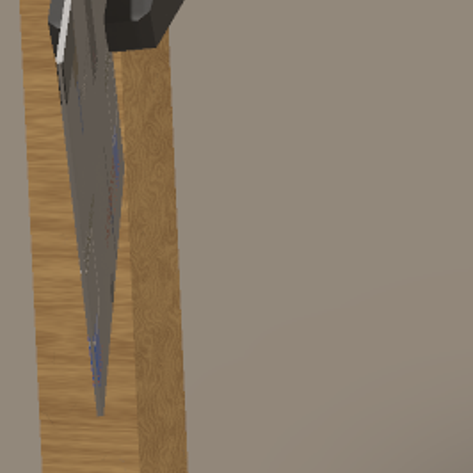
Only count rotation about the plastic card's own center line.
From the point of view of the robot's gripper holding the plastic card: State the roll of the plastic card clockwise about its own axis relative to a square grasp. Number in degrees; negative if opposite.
-4
